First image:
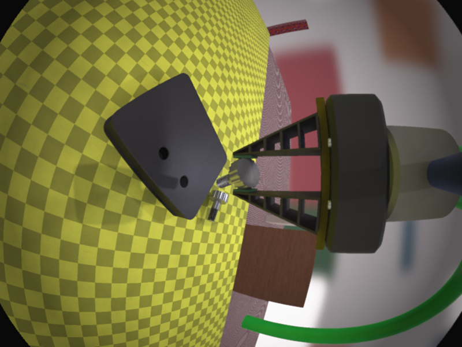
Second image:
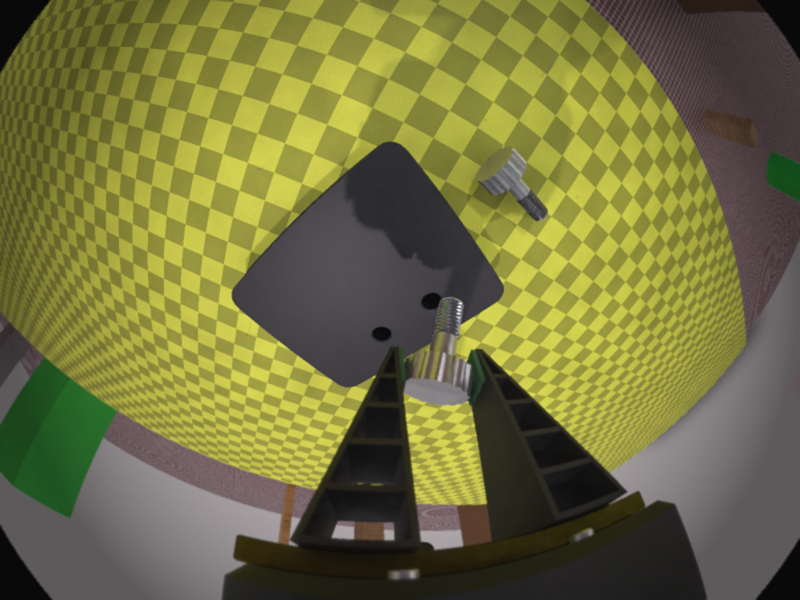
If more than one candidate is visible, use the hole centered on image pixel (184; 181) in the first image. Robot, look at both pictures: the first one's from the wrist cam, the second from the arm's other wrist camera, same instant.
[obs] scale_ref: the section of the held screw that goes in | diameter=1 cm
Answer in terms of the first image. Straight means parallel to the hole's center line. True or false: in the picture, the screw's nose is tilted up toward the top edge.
False
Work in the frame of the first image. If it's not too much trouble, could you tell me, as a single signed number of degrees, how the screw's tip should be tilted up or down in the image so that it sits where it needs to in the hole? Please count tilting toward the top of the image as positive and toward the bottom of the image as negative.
+13°
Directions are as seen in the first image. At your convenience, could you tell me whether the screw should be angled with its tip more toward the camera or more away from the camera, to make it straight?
Toward
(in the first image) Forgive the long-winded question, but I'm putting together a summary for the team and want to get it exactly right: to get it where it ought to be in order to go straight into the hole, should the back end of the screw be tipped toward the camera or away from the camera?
Away
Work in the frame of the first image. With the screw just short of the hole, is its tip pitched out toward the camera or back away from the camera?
Back away from the camera
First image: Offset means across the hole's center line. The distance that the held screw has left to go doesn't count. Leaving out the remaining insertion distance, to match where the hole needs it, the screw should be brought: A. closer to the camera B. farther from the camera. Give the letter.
A
